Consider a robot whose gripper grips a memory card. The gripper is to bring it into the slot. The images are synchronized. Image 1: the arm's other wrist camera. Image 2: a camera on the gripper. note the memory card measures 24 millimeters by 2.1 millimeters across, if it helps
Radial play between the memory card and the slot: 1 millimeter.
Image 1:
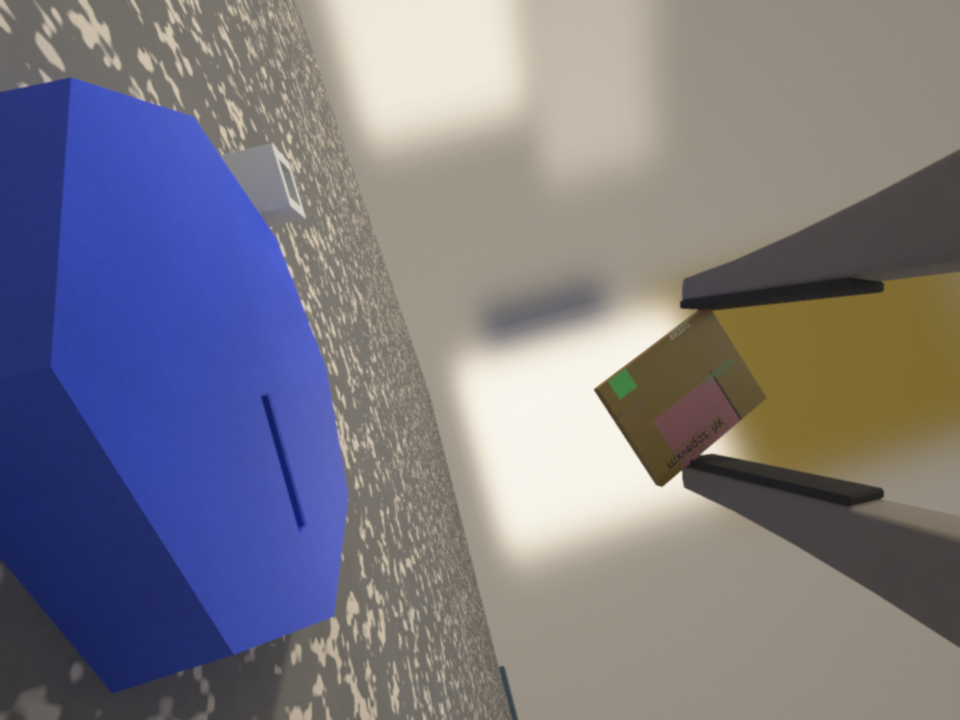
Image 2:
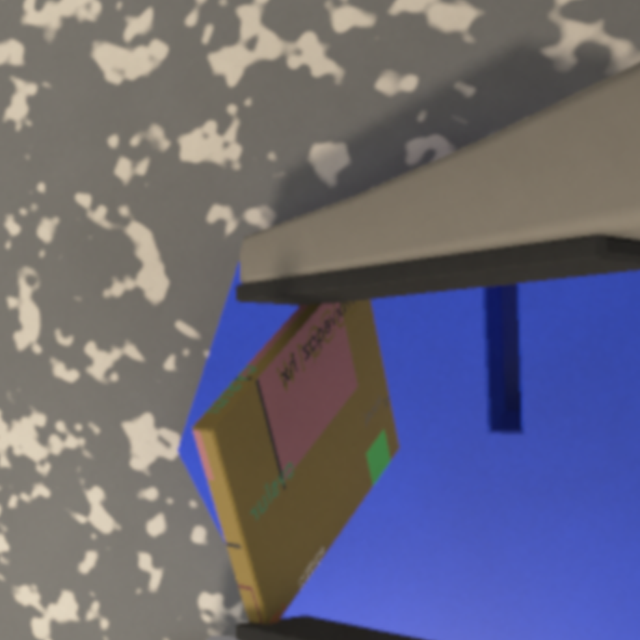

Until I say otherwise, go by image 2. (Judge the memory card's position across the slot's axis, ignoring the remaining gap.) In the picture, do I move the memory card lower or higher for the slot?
Move it lower in the picture.
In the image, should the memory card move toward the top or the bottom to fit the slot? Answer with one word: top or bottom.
bottom
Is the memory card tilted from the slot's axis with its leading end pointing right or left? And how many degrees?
Right, 4 degrees
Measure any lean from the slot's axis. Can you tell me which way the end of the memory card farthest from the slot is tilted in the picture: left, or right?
Left
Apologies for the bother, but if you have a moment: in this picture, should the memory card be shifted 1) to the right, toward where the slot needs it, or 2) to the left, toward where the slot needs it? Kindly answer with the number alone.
1
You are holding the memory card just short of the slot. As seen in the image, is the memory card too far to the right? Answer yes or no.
No
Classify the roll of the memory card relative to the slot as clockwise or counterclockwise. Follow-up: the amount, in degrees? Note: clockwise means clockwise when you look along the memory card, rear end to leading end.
0 degrees
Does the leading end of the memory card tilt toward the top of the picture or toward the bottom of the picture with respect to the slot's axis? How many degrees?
Up, 20 degrees
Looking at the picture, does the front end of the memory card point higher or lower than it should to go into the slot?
higher
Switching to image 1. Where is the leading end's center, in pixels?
(627, 438)
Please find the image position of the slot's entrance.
(284, 461)
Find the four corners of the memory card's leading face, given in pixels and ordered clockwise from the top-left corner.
(592, 389), (597, 389), (661, 487), (655, 486)
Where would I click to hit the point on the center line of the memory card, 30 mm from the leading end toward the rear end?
(728, 356)
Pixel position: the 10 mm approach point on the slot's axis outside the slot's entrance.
(336, 446)
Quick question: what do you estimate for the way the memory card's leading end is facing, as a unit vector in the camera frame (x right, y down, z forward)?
[-0.80, 0.55, -0.23]
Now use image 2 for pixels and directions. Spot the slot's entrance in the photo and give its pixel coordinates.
(502, 351)
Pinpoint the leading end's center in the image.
(372, 355)
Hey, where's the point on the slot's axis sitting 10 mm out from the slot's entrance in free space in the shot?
(489, 366)
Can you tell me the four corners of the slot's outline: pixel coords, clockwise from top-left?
(483, 269), (516, 267), (521, 432), (489, 431)
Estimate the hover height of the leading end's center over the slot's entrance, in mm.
65.3 mm
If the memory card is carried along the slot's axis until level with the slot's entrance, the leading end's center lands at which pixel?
(493, 258)
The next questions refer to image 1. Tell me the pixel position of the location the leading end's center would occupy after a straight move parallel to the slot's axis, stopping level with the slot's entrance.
(306, 535)
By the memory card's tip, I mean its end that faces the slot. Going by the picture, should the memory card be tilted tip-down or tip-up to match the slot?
tip-up
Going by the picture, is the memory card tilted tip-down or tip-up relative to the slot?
tip-down
